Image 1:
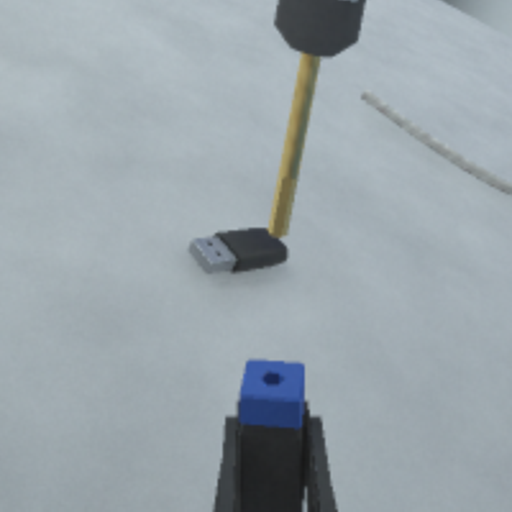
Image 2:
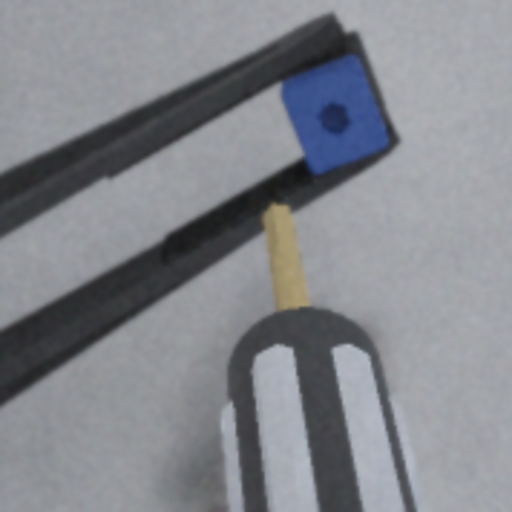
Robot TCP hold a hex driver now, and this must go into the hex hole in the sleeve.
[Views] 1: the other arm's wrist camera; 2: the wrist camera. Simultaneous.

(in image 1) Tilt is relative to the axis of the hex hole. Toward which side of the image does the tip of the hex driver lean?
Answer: Left

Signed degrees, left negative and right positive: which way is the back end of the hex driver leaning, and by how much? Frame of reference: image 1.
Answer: +11°

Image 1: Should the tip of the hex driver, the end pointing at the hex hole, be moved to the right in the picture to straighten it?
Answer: Yes

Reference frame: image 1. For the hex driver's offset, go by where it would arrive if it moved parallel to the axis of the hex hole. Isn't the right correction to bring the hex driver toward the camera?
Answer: No

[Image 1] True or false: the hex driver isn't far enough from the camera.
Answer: True

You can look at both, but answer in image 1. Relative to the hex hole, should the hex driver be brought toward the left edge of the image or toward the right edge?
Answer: It should be brought toward the left edge.
